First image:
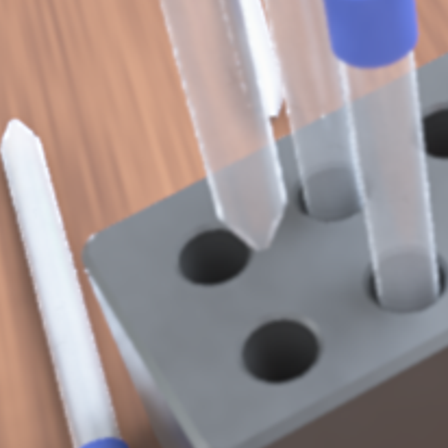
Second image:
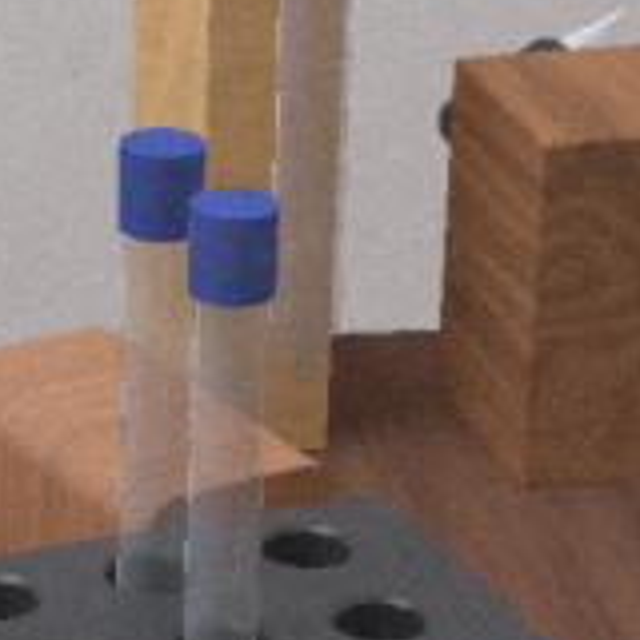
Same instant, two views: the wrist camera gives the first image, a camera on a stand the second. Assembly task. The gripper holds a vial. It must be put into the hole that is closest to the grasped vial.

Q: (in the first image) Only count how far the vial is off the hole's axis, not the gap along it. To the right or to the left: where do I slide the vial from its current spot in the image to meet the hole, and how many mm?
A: To the left, 1.1 mm
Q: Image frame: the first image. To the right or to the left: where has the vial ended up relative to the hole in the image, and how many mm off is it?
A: To the right, 1.1 mm
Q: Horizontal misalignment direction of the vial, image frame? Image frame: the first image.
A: right
